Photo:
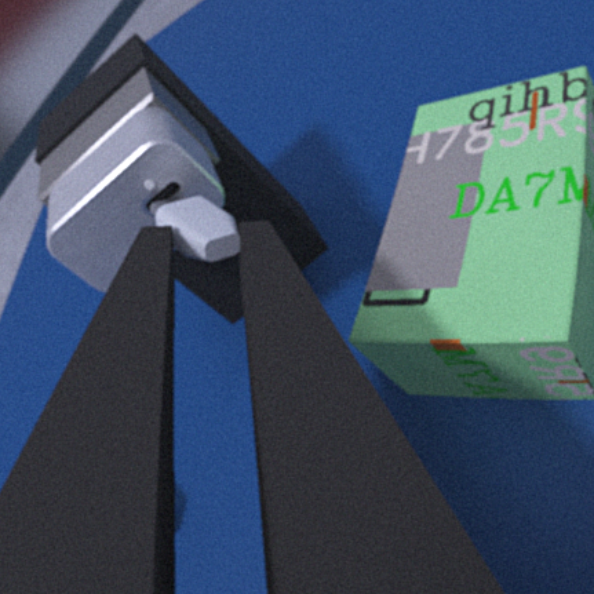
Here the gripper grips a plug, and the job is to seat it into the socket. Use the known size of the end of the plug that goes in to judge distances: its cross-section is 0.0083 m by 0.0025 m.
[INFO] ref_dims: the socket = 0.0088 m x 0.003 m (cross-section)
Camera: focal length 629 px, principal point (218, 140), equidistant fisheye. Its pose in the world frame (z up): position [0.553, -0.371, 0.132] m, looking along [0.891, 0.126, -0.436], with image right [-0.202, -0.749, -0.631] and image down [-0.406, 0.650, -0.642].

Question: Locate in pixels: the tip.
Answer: (167, 204)
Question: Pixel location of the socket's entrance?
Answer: (163, 196)
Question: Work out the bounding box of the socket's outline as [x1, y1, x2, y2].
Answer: [146, 181, 180, 211]
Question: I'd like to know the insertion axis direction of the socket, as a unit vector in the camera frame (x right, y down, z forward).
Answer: [-0.20, -0.41, 0.89]
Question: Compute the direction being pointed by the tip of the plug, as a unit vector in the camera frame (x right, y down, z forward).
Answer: [-0.45, -0.21, 0.86]
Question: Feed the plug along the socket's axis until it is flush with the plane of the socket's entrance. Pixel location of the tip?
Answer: (166, 198)
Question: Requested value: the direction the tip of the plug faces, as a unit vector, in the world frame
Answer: [0.95, 0.31, 0.05]
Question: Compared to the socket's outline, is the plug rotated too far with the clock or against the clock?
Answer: with
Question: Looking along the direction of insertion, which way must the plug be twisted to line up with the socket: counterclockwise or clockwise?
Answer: counterclockwise
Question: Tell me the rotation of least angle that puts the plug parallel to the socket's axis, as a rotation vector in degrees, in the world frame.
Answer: [0, 3, -18]
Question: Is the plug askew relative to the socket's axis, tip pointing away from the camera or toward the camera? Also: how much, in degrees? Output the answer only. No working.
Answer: Away, 6.7°
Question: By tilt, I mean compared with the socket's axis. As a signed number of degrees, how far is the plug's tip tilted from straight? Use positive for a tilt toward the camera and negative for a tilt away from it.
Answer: -6.7°
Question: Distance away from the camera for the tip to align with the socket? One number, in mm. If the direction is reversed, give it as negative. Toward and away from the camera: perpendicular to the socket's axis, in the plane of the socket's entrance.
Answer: -1
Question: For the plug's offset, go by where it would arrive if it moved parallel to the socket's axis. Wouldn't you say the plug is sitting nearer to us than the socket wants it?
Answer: No
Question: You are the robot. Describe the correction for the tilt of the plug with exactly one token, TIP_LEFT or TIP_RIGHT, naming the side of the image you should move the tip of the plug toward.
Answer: TIP_RIGHT
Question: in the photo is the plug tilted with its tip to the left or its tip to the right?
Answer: left
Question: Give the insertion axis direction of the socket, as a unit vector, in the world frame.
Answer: [1.00, 0.00, 0.00]
